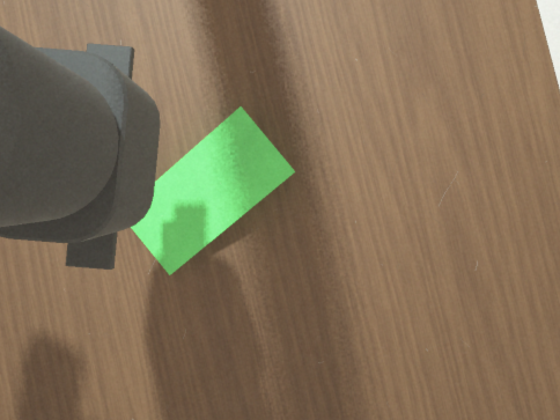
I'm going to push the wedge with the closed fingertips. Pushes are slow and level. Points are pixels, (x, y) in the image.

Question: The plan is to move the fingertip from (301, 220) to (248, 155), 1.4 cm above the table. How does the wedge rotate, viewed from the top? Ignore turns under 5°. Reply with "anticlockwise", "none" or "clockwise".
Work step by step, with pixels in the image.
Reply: In the image, it goes mostly up.
The center of mass is at (222, 179).
The push's line passes right of the center of mass.
Pushing up, right of the center of mass, turns it counterclockwise.
Answer: anticlockwise
